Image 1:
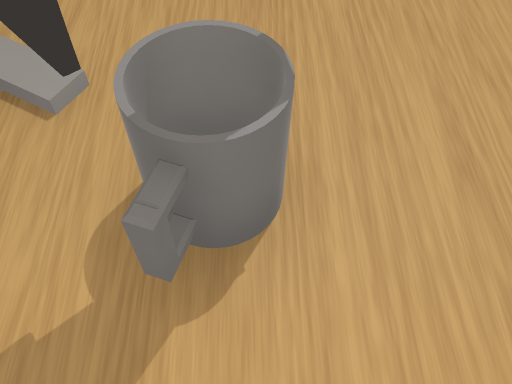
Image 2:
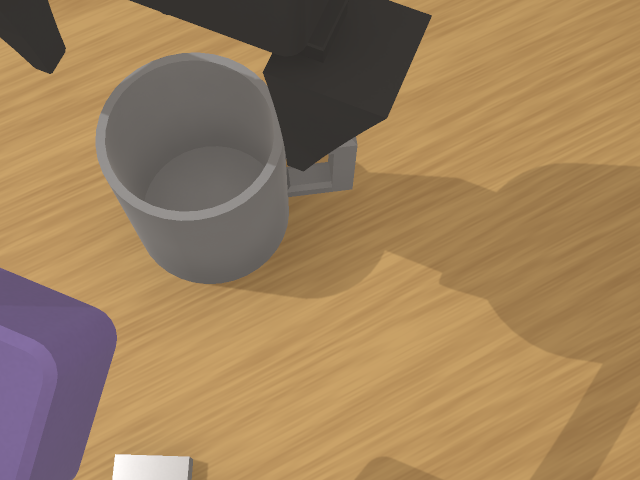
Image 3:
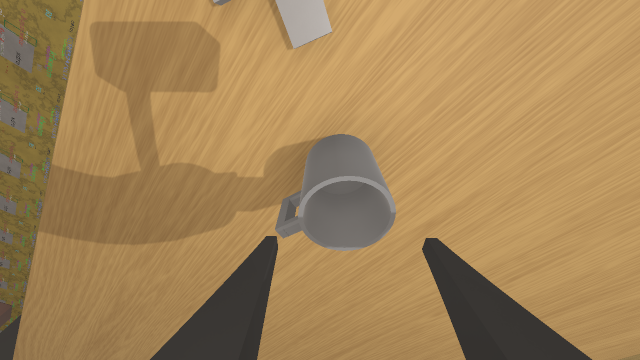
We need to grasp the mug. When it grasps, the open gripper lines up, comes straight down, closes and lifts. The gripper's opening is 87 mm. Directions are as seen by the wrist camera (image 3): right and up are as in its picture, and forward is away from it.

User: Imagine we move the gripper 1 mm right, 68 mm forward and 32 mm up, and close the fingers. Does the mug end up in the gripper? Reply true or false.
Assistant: true
